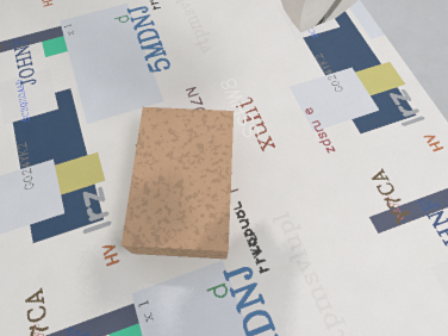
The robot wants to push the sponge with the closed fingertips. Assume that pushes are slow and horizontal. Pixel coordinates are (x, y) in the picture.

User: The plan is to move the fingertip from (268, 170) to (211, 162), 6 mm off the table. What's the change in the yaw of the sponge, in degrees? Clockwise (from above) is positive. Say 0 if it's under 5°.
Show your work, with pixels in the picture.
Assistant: In the picture, it goes mostly left.
The center of mass is at (183, 181). Projected to the push's height, it's at (184, 185).
The push's line passes above the center of mass.
Pushing left, above the center of mass, turns it counterclockwise.
Answer: -26
